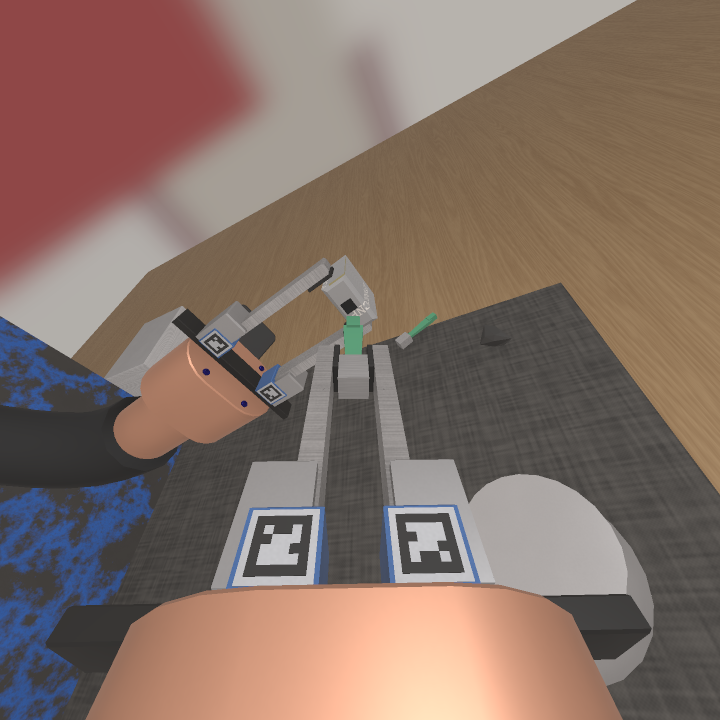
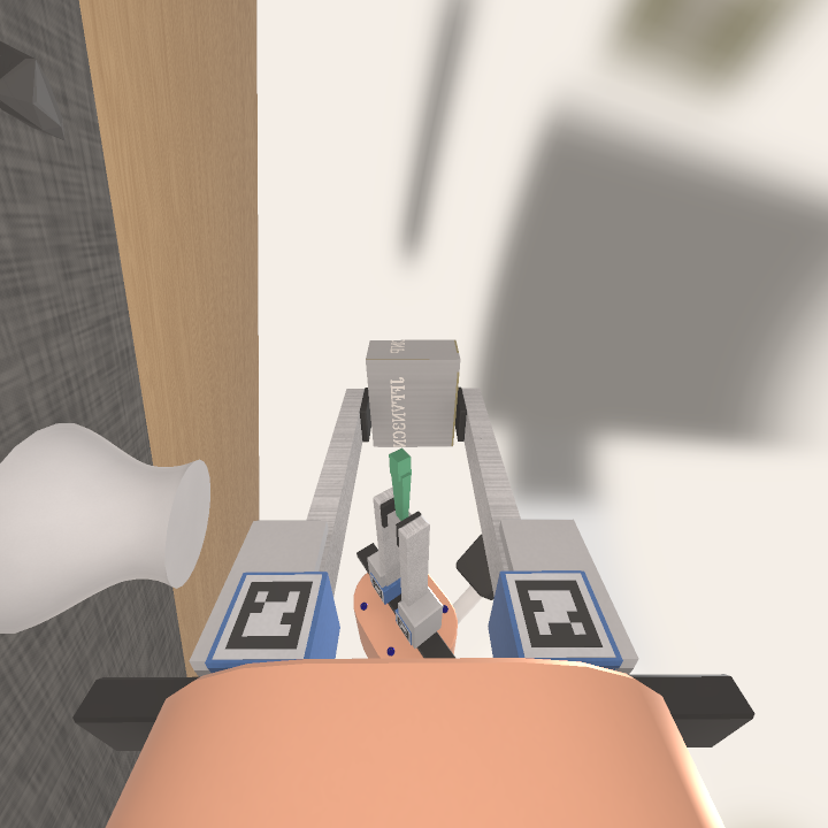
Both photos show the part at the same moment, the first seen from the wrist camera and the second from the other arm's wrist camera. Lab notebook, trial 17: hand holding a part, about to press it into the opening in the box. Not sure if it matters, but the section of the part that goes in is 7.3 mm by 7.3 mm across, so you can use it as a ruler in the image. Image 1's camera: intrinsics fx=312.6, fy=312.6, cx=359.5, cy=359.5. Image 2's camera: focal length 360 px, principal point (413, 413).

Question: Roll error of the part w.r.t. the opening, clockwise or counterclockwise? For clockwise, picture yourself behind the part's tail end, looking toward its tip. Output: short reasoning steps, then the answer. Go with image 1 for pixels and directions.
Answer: Across its tip, its midline runs from (346, 321) to (359, 321)
Matched to the opening, that would run from (348, 325) to (358, 318)
So it's rolled about 36° clockwise
Answer: clockwise

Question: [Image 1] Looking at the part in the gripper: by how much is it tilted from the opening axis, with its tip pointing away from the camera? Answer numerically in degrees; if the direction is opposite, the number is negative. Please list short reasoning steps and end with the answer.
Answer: Tip at (353, 321)
50 mm back along its center line: (353, 371)
If it were straight, that would be at (353, 371)
The difference has a component of 0.0 px farther from the camera
At about 1.91 px/mm, that's 0.0 / 1.91 = 0.0 mm
Its tail end leans asin(0.0 / 50) = 0° that way
Answer: 0

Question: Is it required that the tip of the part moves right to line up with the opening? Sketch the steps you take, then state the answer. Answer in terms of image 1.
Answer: Tip at (353, 321), opening at (348, 306)
Gap along the axis ≈ 7.9 mm
Pushed straight in, it lands at (353, 315)
Its miss has a component of 4.3 px right
Scale that way ≈ 1.71 px/mm
Offset = 4.3 / 1.71 = 2.5 mm
Answer: no

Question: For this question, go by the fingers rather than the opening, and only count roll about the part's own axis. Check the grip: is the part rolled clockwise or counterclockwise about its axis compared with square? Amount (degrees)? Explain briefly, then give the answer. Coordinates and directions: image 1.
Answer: Across its tip, its midline runs from (346, 321) to (359, 321)
Square in the fingers, that would run from (346, 321) to (359, 321)
So it's rolled about 0°
Answer: 0 degrees

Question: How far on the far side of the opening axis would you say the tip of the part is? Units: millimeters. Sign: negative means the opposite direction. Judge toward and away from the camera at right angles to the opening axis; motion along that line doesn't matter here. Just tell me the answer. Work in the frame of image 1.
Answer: 5.9

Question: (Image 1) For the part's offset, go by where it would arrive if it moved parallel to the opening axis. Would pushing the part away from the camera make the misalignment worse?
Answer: Yes
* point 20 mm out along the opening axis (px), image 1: (348, 321)
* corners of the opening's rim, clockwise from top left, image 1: (339, 305), (350, 297), (358, 307), (347, 314)
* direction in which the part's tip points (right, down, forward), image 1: [-0.02, -0.53, 0.85]
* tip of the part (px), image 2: (399, 455)
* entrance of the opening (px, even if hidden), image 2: (413, 439)
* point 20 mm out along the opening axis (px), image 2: (413, 471)
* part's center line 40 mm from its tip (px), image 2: (401, 512)
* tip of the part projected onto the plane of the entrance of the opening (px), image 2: (399, 441)
